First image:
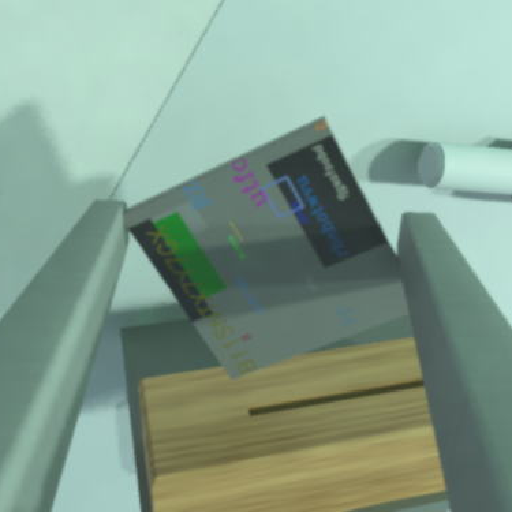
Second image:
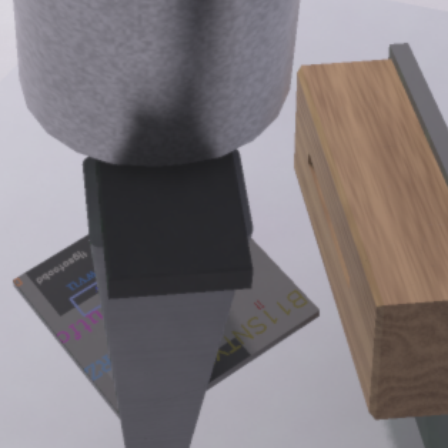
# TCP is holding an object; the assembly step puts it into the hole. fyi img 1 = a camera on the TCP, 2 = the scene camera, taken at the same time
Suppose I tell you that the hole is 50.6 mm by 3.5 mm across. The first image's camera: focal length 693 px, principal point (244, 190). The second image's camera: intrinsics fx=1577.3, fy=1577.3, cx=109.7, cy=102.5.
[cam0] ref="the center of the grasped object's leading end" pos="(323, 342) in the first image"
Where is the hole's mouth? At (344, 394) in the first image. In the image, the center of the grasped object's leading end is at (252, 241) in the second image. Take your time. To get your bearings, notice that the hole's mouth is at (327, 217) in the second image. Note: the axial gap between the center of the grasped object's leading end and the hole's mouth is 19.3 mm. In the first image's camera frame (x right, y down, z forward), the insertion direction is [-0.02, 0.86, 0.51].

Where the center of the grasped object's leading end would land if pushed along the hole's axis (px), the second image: (333, 235)
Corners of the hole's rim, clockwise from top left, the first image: (246, 405), (432, 374), (439, 384), (250, 416)
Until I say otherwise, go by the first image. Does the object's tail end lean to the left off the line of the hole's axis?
Yes
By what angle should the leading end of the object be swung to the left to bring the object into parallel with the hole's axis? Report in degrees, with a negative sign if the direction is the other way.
+29.8
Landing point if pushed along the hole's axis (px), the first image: (317, 399)
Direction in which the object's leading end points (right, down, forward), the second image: [0.82, -0.47, 0.32]
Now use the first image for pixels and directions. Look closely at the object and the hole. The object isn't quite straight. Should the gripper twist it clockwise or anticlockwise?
anticlockwise
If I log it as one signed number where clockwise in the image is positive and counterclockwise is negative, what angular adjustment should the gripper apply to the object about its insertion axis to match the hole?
-15.5°
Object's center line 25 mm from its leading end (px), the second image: (166, 296)
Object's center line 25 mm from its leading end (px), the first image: (275, 262)
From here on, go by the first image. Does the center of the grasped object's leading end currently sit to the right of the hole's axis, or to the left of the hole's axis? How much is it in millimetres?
7 mm left
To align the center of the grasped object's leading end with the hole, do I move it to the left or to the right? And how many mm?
7 mm right
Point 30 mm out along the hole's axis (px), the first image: (356, 303)
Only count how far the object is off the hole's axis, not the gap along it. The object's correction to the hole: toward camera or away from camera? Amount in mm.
Away from camera, 3 mm.
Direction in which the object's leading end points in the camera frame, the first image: [0.47, 0.80, 0.37]
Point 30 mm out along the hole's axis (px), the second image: (203, 226)
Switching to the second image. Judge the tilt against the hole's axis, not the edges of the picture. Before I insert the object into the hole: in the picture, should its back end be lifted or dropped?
Lifted
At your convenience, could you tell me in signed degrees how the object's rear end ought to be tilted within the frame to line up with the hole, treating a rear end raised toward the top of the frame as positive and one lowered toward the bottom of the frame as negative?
+25.9°
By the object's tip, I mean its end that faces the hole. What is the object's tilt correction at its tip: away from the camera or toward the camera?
The tip needs 15.4° toward the camera.
